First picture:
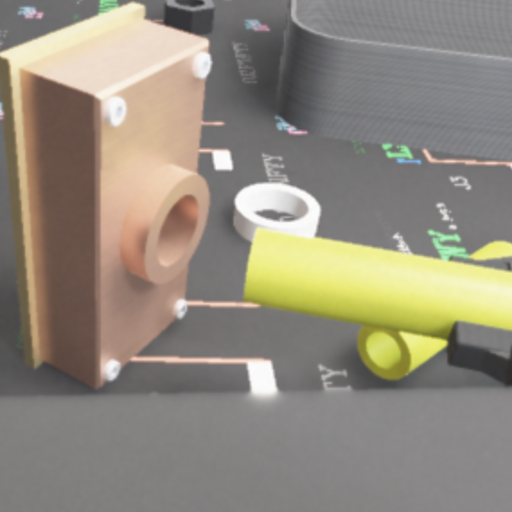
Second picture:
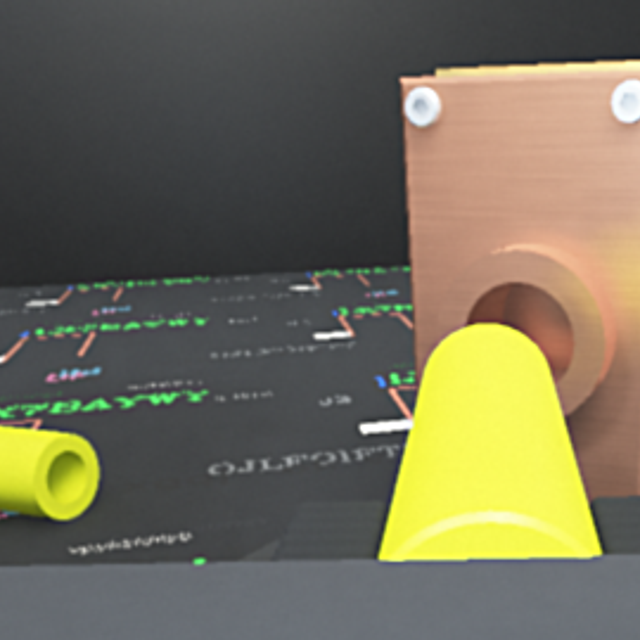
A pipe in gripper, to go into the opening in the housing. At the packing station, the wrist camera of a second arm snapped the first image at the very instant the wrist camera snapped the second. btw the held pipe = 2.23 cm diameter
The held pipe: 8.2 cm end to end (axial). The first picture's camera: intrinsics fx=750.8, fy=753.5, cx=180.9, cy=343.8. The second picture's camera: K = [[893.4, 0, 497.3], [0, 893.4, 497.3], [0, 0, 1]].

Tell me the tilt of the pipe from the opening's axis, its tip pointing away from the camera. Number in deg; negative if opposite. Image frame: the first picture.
-16.6

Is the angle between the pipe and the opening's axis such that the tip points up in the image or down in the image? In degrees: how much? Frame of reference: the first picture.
12.5 deg down

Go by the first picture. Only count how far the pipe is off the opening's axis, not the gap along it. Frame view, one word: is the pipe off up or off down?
down

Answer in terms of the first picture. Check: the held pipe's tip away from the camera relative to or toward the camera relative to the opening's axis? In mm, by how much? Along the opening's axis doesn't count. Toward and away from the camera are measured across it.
3.9 mm away

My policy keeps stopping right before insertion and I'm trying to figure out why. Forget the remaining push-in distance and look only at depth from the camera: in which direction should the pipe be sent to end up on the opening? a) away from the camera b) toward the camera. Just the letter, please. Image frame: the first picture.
b

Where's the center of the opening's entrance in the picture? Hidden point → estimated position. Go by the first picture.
(178, 230)

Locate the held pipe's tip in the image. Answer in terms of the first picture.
(250, 265)

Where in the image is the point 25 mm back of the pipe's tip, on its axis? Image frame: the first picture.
(335, 281)

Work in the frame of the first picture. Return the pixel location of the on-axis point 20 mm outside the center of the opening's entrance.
(234, 254)

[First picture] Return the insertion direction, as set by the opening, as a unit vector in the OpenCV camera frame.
[-0.83, -0.41, 0.38]

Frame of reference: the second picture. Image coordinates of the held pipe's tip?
(487, 389)

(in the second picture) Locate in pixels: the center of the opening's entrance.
(518, 340)

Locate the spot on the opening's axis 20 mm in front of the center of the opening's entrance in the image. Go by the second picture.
(482, 364)

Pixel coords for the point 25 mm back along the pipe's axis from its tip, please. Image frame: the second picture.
(488, 433)

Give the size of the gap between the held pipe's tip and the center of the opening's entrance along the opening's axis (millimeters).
24.5

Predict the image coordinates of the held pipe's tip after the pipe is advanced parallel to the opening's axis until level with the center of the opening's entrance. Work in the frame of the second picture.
(530, 357)

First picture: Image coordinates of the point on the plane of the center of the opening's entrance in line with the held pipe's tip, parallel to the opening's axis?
(182, 236)

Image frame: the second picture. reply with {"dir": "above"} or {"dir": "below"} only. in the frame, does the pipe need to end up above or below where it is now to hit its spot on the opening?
{"dir": "above"}

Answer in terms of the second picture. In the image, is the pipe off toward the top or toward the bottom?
Bottom

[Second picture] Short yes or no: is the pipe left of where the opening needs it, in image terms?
No

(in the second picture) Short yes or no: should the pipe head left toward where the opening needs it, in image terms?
Yes
